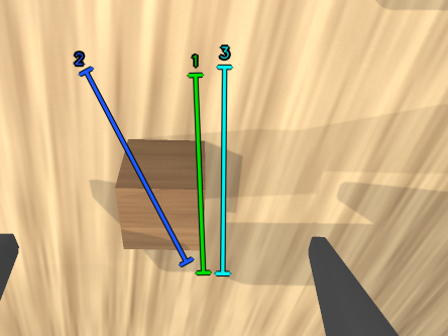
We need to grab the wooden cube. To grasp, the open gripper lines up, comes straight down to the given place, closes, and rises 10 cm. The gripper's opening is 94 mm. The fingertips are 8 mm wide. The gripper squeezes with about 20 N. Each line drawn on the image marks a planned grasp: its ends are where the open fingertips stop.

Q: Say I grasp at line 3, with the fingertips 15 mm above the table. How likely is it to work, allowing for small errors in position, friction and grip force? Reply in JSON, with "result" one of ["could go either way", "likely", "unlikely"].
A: {"result": "unlikely"}
